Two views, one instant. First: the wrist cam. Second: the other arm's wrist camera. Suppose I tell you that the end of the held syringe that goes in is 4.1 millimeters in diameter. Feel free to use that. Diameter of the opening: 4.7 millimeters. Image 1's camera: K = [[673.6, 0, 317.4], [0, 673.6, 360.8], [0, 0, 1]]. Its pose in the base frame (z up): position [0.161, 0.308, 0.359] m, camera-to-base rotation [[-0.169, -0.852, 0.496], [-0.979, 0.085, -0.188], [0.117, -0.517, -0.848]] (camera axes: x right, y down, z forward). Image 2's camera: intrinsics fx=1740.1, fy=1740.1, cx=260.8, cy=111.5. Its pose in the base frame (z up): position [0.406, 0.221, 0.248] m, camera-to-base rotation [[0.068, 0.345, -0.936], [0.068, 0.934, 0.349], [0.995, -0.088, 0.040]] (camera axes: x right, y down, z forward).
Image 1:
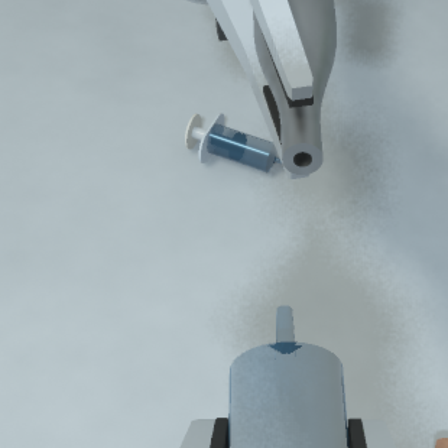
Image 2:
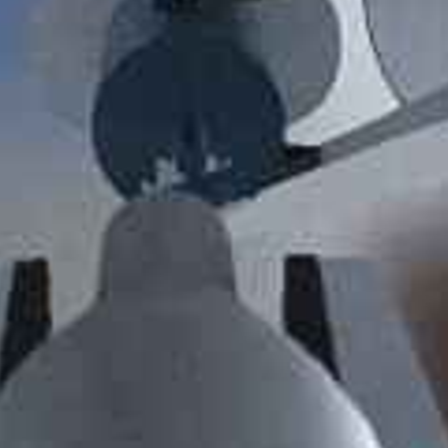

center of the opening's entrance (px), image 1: [302, 159]
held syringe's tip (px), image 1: [284, 310]
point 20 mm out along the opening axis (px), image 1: [306, 221]
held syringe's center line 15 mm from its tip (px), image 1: [286, 374]
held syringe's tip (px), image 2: [191, 163]
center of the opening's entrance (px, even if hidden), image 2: [166, 251]
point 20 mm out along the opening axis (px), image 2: [165, 180]
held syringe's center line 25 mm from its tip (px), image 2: [187, 108]
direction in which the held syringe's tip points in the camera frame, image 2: [0.06, 0.23, -0.97]
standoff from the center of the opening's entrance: 46.5 mm
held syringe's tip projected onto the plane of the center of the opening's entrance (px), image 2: [201, 321]
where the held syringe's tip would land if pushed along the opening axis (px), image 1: [279, 151]

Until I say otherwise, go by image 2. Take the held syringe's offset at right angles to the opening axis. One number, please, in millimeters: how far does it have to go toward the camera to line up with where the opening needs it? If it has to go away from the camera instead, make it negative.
+5.7 mm

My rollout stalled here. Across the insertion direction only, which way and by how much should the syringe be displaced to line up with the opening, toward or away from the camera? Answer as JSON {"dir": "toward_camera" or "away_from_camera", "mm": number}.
{"dir": "toward_camera", "mm": 5.7}

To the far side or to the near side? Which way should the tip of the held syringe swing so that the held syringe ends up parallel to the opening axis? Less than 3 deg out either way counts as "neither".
neither

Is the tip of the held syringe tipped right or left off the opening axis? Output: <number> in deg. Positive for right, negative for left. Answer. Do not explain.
0.0

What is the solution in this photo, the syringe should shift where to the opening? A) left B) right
A

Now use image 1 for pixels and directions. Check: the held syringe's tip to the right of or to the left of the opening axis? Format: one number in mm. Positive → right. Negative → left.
-5.5

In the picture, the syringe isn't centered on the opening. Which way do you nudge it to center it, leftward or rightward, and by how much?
Rightward, 5.5 mm

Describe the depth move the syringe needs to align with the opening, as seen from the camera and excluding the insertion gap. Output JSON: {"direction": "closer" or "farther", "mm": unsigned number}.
{"direction": "farther", "mm": 2.9}

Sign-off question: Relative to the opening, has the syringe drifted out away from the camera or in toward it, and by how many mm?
In toward the camera, 2.9 mm
